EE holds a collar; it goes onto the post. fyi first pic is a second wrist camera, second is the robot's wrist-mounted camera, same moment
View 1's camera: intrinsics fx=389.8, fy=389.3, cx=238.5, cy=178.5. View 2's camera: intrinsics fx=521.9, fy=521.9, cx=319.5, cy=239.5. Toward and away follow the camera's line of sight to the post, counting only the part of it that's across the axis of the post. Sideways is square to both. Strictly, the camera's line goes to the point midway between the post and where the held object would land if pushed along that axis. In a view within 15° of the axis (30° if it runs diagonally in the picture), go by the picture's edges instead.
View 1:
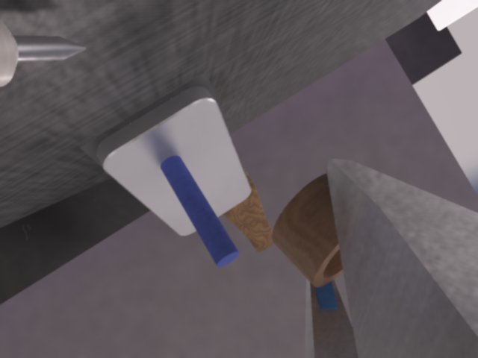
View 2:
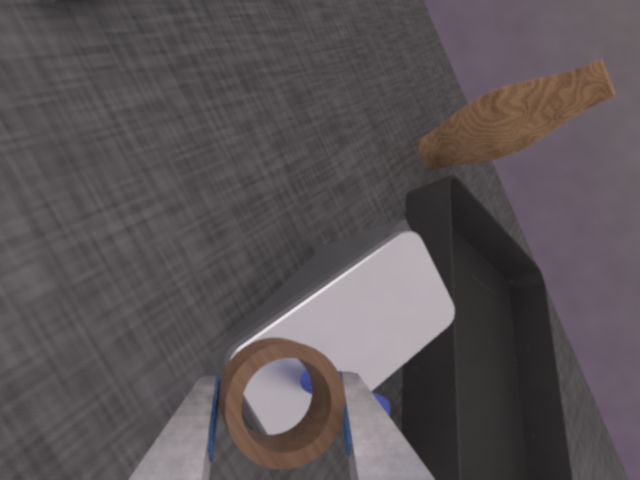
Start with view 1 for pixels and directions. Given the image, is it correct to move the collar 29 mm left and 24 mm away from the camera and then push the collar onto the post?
Not yet. Tilt the collar's back end 9° left and 6° away from the camera, pivoting on its leading end. Then make that move, and guide it straight on.
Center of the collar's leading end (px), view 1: (308, 209)
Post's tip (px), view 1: (228, 259)
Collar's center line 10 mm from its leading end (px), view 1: (334, 233)
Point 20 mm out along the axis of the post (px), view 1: (258, 311)
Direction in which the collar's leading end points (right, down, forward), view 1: [-0.60, -0.61, 0.52]
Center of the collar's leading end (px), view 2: (272, 392)
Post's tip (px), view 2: (377, 411)
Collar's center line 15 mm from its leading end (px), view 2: (286, 403)
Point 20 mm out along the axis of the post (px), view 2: (418, 430)
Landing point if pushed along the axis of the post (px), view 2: (262, 385)
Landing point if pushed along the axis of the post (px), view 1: (292, 188)
